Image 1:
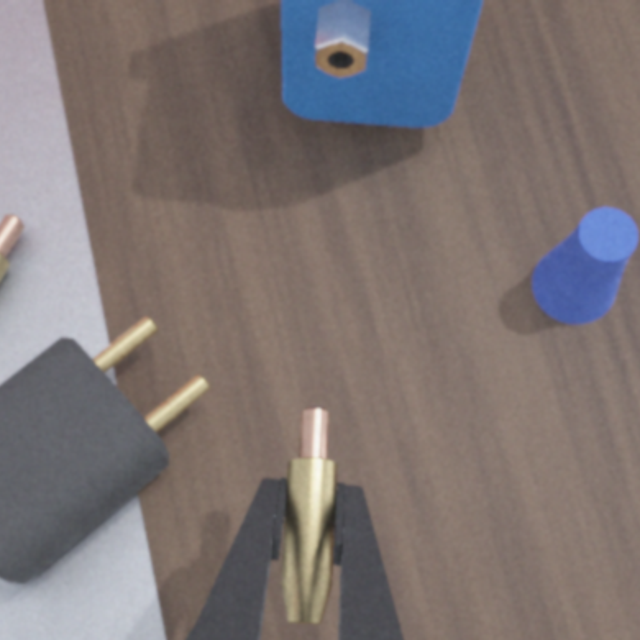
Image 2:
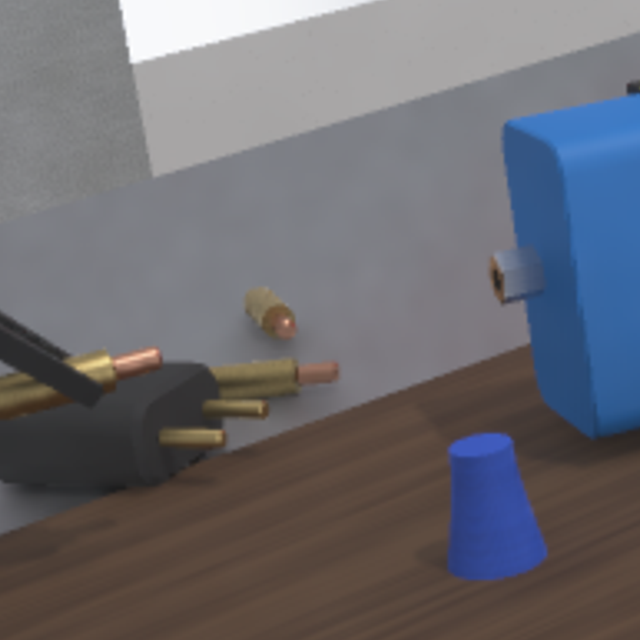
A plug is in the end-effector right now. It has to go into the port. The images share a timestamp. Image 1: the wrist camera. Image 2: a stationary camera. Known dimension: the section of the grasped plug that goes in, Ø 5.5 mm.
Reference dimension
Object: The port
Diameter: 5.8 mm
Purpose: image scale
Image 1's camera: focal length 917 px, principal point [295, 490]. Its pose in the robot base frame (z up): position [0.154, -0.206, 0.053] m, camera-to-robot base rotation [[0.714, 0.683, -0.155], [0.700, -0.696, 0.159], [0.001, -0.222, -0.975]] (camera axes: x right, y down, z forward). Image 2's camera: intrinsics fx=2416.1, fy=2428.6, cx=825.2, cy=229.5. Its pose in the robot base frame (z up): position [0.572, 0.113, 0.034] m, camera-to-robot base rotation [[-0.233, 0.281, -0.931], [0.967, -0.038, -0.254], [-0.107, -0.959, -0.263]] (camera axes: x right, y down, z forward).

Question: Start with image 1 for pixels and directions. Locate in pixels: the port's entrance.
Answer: [340, 60]

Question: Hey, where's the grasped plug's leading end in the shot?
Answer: [315, 409]

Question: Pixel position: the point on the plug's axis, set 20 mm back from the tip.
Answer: [310, 510]

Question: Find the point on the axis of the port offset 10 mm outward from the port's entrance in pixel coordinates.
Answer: [337, 101]

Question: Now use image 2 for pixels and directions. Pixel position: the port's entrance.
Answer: [496, 279]

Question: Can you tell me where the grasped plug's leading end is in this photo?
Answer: [160, 356]

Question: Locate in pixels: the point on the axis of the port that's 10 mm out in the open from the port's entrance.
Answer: [455, 288]

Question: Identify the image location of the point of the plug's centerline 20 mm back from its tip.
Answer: [68, 380]

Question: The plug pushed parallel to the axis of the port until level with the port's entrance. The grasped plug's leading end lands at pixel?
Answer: [497, 279]

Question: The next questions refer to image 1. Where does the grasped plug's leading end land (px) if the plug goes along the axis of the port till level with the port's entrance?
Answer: [345, 59]

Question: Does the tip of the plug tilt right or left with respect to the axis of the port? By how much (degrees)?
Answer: 2 degrees left

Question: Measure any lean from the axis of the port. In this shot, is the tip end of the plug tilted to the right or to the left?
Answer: It's tilted to the left.

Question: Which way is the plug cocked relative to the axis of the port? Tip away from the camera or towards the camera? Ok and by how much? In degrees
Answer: 2 degrees towards

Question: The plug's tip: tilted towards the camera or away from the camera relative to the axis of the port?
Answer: Towards
